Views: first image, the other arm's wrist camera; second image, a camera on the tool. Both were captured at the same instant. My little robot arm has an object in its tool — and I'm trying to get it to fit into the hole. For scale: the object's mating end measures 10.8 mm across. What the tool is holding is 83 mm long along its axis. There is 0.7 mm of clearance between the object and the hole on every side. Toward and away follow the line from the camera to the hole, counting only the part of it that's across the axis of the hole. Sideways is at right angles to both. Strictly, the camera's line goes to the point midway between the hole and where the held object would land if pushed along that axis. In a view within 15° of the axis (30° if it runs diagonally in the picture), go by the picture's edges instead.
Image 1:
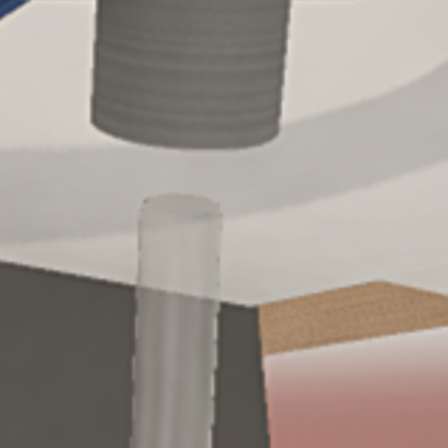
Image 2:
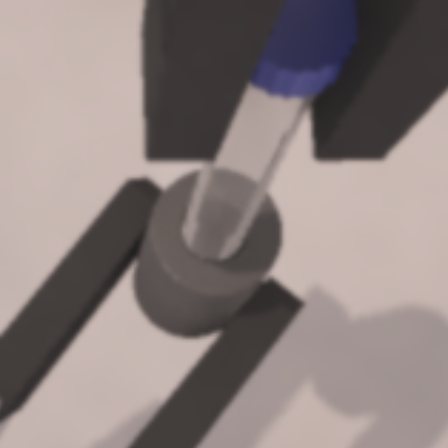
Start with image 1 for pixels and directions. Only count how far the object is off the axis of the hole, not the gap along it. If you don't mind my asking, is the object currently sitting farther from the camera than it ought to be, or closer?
closer
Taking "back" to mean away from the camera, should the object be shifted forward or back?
back
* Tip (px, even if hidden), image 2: (212,232)
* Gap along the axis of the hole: 9.4 mm
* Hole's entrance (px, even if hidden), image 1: (183,127)
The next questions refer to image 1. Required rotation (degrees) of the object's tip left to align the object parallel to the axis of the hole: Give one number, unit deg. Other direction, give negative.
-1.6
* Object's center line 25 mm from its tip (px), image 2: (231,186)
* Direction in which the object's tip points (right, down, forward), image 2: [0.03, 0.26, 0.97]
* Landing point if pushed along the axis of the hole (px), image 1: (186,135)
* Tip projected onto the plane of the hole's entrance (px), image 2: (205,247)
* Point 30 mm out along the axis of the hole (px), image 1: (168,336)
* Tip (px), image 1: (181,203)
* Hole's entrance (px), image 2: (217,229)
